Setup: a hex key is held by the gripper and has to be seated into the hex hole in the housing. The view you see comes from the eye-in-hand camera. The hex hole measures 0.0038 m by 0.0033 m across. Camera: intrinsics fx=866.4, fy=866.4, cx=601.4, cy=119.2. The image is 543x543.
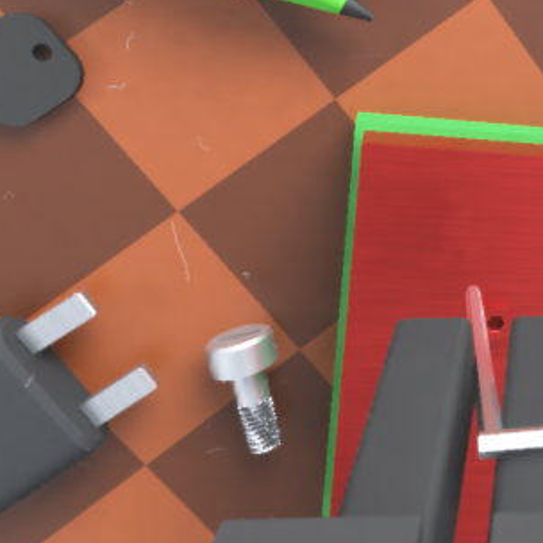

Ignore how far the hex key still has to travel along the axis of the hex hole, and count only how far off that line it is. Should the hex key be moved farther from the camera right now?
Yes

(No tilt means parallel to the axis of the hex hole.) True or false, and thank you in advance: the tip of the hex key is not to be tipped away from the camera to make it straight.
True

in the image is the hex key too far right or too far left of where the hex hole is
too far left

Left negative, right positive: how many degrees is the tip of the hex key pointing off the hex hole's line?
2°

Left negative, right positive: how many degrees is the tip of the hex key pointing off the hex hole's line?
2°
